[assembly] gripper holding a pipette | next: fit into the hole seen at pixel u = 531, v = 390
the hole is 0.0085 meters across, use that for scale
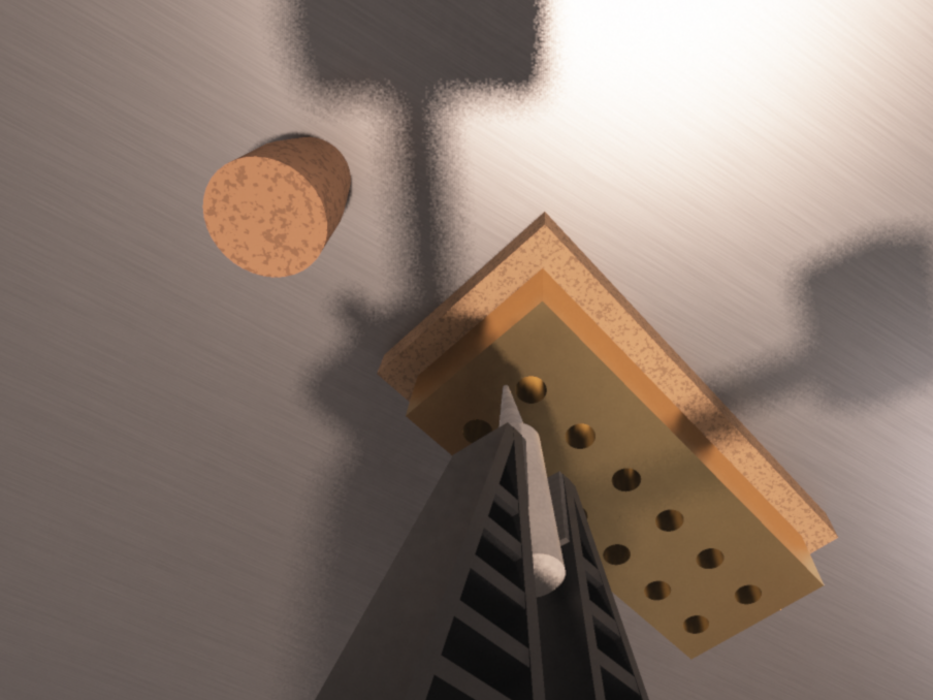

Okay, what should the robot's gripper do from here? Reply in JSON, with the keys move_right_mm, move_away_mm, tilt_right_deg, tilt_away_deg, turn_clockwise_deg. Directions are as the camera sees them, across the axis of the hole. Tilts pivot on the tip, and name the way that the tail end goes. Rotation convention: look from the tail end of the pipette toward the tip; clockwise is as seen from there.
{"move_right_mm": 6.5, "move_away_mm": 10.1, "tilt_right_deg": -8, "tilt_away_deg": -5, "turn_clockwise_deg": 0}
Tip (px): (505, 387)
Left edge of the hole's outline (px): (515, 389)
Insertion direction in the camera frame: [0.03, -0.49, 0.87]
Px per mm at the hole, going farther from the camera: 3.2
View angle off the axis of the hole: 30 degrees
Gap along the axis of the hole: 16.8 mm
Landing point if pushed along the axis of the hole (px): (508, 355)
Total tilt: 9 degrees
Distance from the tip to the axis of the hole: 12.1 mm
